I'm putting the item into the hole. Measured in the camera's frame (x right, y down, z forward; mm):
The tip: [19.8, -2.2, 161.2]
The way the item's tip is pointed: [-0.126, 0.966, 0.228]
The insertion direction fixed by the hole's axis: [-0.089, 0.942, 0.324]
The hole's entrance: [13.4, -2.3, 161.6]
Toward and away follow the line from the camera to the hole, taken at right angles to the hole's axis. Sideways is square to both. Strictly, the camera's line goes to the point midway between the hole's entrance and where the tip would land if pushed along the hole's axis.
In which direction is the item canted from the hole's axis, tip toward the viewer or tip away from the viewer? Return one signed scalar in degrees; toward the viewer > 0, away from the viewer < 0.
6
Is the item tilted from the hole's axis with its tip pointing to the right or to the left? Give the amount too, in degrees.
Left, 1 degree
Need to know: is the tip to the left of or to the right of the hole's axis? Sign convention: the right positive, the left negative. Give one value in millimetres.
6.4
